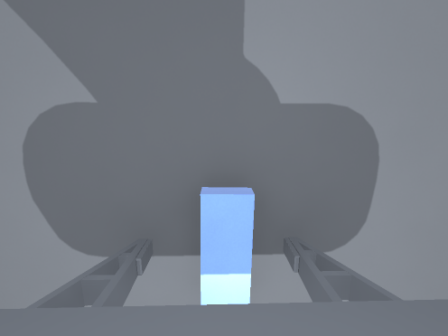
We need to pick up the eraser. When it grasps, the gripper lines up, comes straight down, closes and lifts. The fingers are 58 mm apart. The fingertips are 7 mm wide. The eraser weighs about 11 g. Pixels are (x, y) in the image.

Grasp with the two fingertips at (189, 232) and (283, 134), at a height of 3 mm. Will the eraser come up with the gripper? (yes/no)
no
